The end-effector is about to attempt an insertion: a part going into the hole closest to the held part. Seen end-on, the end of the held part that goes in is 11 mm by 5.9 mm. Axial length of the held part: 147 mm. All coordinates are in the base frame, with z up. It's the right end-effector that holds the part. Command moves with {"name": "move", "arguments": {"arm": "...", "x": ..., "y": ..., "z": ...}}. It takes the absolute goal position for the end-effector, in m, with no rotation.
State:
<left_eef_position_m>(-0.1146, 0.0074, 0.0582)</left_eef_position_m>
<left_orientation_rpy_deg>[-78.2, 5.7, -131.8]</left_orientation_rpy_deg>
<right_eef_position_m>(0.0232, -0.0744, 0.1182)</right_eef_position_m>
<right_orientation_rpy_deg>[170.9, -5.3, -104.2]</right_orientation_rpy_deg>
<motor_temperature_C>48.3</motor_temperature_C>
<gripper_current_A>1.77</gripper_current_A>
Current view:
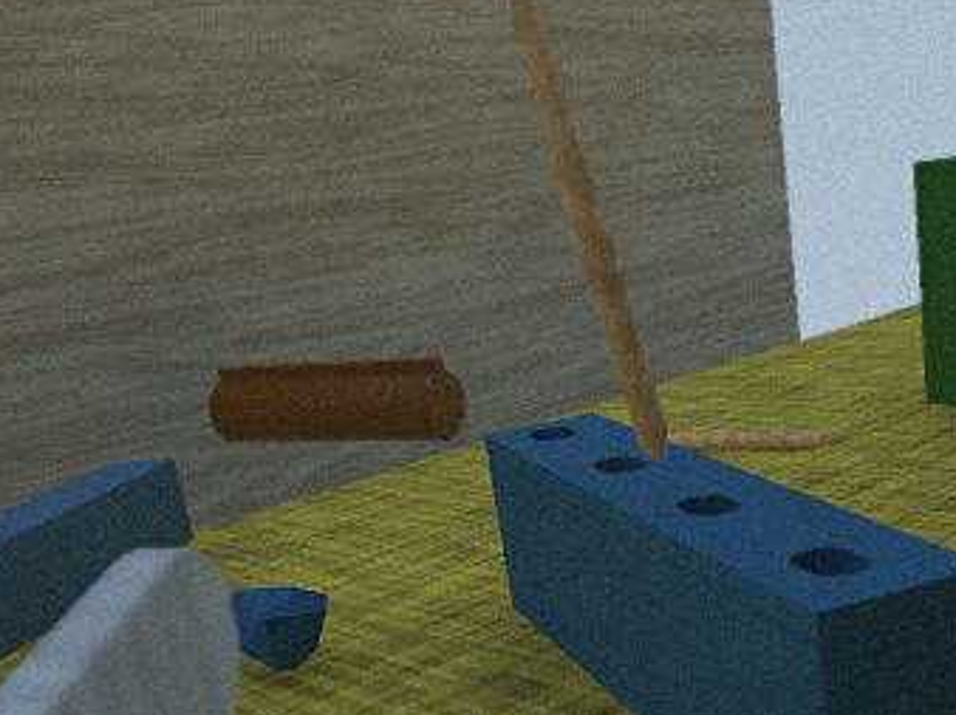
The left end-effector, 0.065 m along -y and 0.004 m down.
{"name": "move", "arguments": {"arm": "left", "x": -0.1146, "y": -0.0576, "z": 0.0542}}

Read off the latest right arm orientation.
[170.9, -5.3, -104.2]
